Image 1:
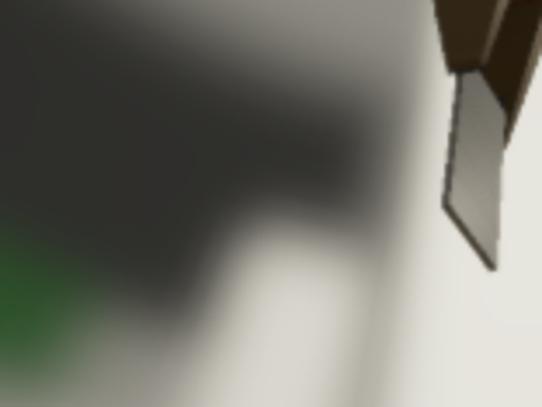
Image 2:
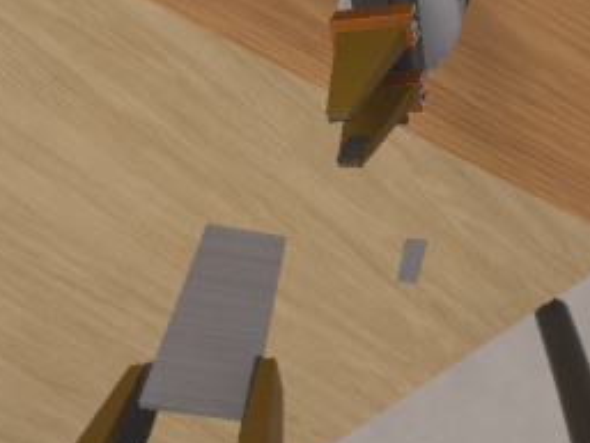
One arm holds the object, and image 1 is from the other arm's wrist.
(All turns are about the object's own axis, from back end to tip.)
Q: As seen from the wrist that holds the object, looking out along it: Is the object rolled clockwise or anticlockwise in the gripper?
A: clockwise
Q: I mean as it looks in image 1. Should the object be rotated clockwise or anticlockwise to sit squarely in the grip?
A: clockwise
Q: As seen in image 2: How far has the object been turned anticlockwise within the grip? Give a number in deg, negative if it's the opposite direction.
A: -16
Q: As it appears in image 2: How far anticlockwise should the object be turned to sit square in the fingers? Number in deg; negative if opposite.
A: 16
